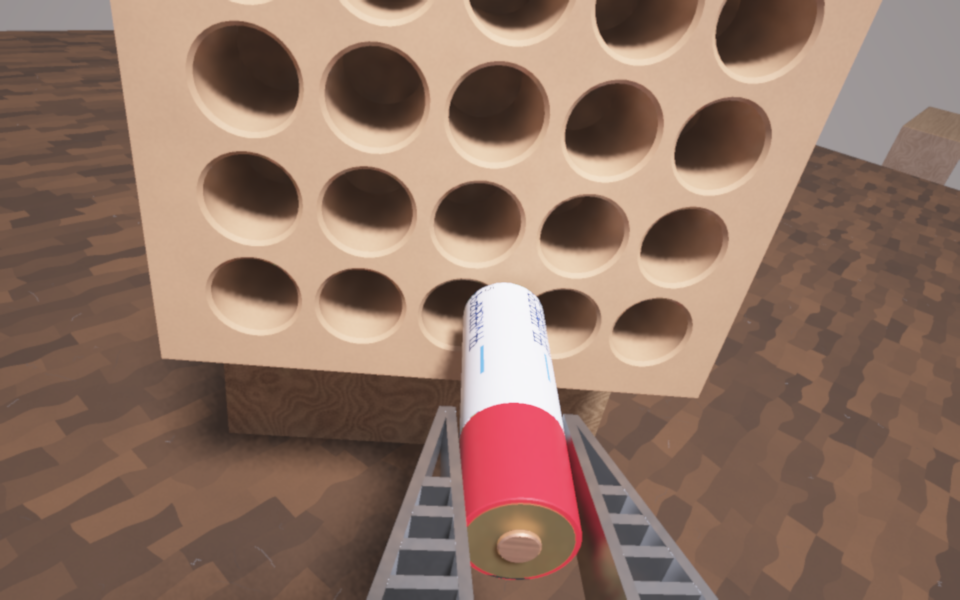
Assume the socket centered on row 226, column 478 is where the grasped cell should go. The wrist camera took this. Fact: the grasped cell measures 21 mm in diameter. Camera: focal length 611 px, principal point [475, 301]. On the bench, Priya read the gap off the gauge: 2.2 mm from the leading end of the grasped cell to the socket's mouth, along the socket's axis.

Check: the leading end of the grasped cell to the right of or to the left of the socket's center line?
Right
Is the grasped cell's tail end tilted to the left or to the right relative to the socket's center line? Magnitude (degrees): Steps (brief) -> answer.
Tip at [503, 316]
50 mm back along its center line: [512, 455]
If it were straight, that would be at [531, 460]
The difference has a component of 17.5 px to the left
At about 5.12 px/mm, that's 17.5 / 5.12 = 3.4 mm
Its tail end leans asin(3.4 / 50) = 4° that way, so its tip points to the right
Answer: Left, 4°
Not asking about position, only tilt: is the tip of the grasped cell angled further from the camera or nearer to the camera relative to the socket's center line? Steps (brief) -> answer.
If it were straight, the grasped cell would be seen about 35° from end-on
It's seen about 33° from end-on
Its tail end leans 35 - 33 = 2° nearer to the camera, so its tip points further from the camera
Answer: Further
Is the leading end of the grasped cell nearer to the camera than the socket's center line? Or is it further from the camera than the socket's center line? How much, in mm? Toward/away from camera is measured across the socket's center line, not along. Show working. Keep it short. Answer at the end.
Tip at [503, 316], socket at [478, 226]
Gap along the axis ≈ 2.2 mm
Pushed straight in, it lands at [502, 312]
Its miss has a component of 89.0 px further from the camera
Scale that way ≈ 3.37 px/mm
Offset = 89.0 / 3.37 = 26.4 mm
Answer: Further, 26.4 mm
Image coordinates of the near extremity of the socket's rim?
[470, 185]
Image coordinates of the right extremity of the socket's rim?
[521, 217]
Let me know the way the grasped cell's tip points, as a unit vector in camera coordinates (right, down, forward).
[0.00, -0.52, 0.86]
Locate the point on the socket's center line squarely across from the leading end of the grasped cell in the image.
[478, 230]
